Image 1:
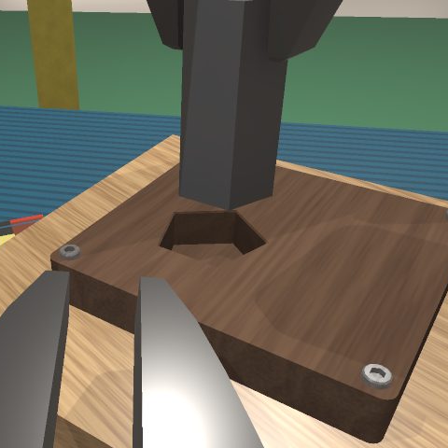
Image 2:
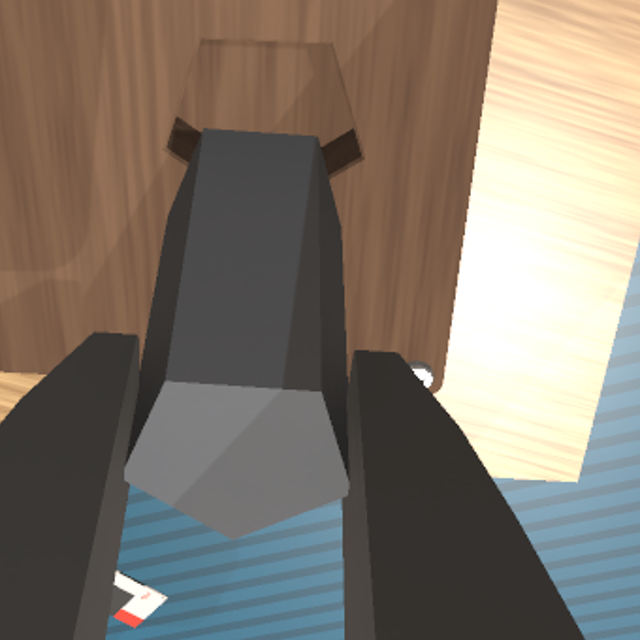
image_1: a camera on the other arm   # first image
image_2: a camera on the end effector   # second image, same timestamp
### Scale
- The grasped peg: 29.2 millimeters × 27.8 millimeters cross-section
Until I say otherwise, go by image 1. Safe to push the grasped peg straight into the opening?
Not yet. Swing the grasped peg's tail end 4° toward the viewer, pivoting on its leading end. Turn it 3° anticlockwise, as seen from its tail end. Move the grasped peg 3 mm to the left and 6 mm toward the viewer. Then guide it straight in.
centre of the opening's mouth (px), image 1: (210, 234)
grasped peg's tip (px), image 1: (223, 189)
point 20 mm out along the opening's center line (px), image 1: (213, 179)
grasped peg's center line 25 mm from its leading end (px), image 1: (229, 113)
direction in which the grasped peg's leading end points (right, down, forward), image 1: [0.03, 0.87, 0.50]
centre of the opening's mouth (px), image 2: (263, 124)
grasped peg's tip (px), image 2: (256, 198)
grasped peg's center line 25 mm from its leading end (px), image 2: (249, 292)
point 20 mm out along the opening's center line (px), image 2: (255, 180)
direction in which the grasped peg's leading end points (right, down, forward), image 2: [0.04, -0.63, 0.78]
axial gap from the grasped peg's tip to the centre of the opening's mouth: 13 mm
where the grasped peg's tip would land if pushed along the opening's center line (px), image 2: (262, 160)
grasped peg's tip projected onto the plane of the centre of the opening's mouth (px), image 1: (221, 225)
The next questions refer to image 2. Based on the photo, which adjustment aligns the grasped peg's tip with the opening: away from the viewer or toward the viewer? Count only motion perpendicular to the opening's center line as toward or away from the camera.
toward
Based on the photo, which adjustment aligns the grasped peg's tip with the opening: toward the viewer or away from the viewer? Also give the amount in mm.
7 mm toward
